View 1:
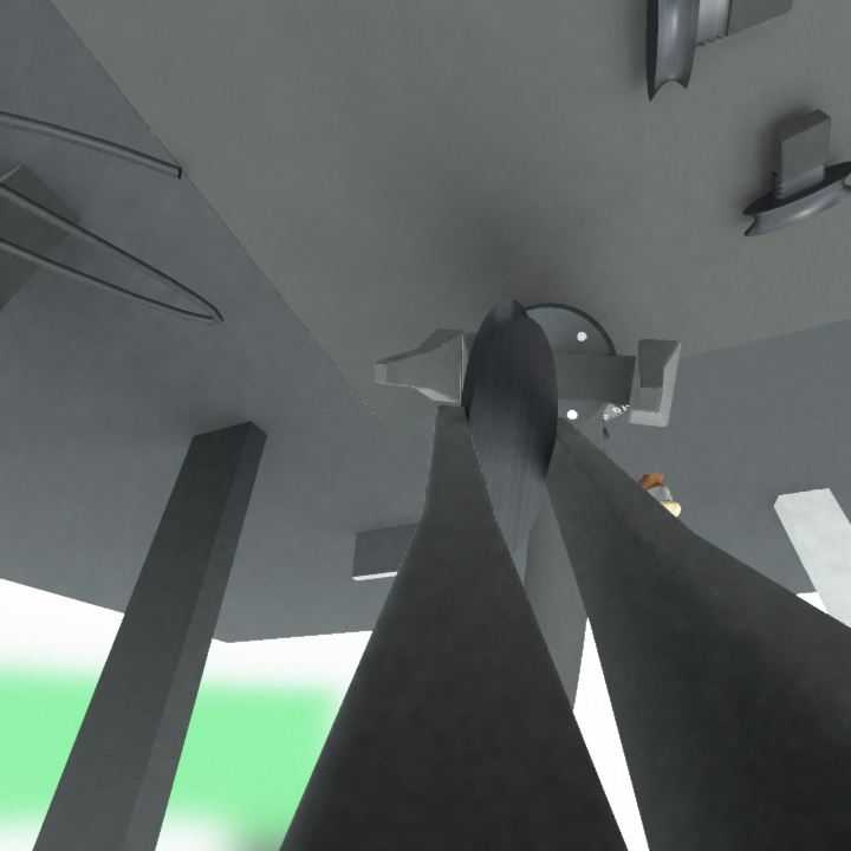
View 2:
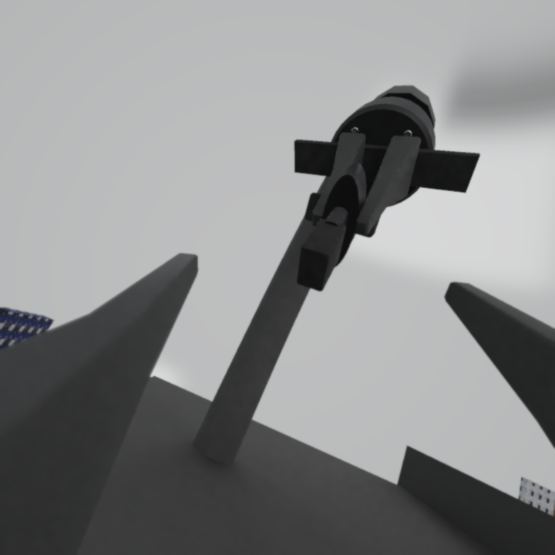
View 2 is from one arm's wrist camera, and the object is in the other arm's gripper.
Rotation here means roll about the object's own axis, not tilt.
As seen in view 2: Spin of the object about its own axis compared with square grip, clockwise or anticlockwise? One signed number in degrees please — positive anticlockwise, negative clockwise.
-6

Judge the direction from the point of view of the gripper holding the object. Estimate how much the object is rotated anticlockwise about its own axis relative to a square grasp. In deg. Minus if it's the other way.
6

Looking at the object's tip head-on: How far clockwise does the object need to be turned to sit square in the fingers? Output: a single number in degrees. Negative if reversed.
-6
